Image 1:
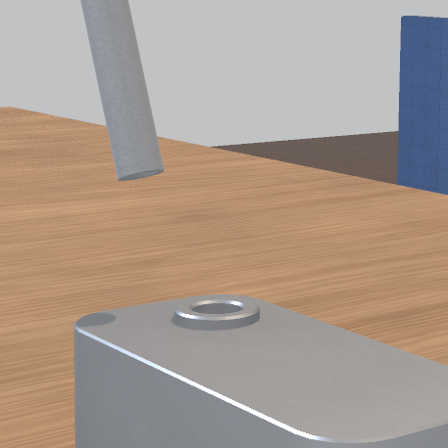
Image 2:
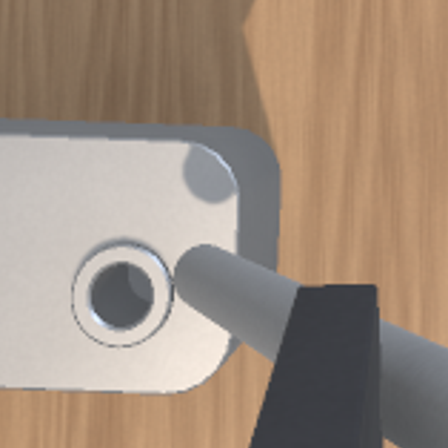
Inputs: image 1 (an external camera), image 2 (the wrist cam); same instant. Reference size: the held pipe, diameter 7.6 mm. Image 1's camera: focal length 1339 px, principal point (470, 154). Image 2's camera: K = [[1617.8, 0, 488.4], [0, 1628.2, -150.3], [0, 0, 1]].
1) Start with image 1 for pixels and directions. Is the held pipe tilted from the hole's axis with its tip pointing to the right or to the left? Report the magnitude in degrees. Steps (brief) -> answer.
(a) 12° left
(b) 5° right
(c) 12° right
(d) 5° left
Tip at (141, 175)
20 mm back along its center line: (116, 58)
If it were straight, that would be at (140, 53)
The difference has a component of 25.4 px to the left
At about 6.3 px/mm, that's 25.4 / 6.3 = 4.0 mm
Its tail end leans asin(4.0 / 20) = 12° that way, so its tip points to the right
=> c
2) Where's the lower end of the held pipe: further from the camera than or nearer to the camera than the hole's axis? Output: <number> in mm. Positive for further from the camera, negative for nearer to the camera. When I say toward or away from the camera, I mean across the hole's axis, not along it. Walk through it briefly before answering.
Image 1: tip at (141, 175), hole at (217, 306)
Image 2: tip at (204, 276), hole at (120, 296)
Let g be the gap along the axis, d the offset away from image 1's camera, and s the offset to the right in image 1
s ≈ -12.1 mm
In image 1 it looks 21.7 mm out along the axis: 0.97 g + 0.25 d + 0.01 s = 21.7
In image 2 it looks 3.4 mm across the axis (down is positive): 0.91 d + 0.43 s = 3.4
Solving: g = 20.1 mm, d = 9.5 mm
=> +9.5
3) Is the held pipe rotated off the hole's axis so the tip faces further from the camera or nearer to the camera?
Nearer
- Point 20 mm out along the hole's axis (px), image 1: (217, 184)
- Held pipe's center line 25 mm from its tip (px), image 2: (246, 299)
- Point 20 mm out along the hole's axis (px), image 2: (83, 319)
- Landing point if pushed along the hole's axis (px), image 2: (229, 256)
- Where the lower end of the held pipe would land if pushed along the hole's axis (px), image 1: (141, 294)
